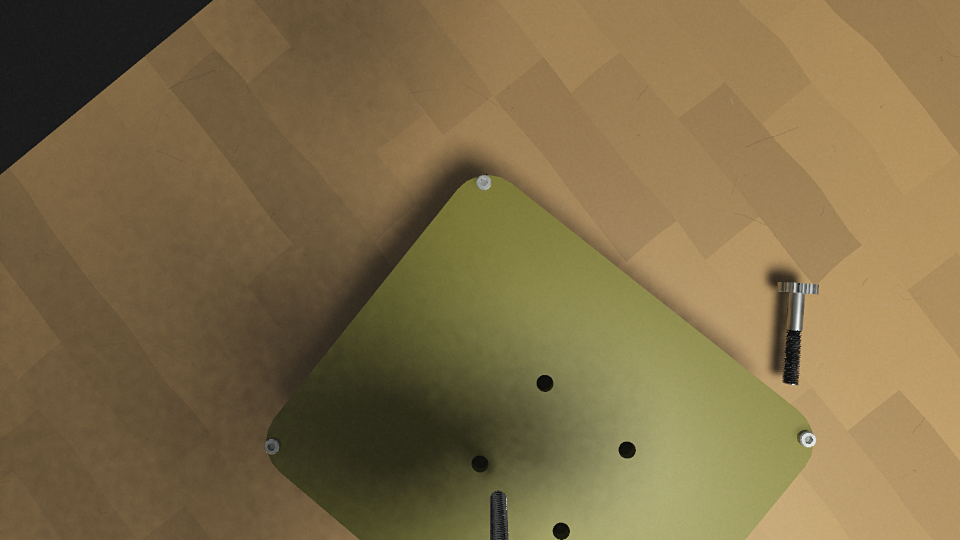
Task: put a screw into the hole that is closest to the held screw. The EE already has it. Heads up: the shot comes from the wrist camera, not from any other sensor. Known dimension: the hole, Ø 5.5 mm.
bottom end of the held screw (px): (498, 497)
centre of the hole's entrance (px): (479, 463)
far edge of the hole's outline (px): (479, 472)
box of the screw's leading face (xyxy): [490, 490, 506, 505]
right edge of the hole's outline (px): (488, 464)
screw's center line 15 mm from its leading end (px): (499, 536)
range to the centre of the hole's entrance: 14.3 cm
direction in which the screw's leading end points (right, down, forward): [0.03, -0.11, 0.99]
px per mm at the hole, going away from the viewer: 3.1
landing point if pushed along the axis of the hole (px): (498, 482)
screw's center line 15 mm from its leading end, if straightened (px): (499, 529)
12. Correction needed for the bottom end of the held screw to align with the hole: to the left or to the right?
left
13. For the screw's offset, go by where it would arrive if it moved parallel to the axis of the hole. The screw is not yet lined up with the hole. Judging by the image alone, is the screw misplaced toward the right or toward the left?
Toward the right
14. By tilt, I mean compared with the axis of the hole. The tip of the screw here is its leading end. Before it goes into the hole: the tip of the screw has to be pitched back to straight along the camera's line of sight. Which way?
Away from the lens
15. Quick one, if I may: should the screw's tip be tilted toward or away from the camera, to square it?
Away
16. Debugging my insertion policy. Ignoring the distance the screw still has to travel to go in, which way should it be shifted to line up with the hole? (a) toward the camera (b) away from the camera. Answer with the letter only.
a
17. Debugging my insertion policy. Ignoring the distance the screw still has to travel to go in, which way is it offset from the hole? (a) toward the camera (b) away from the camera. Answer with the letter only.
b
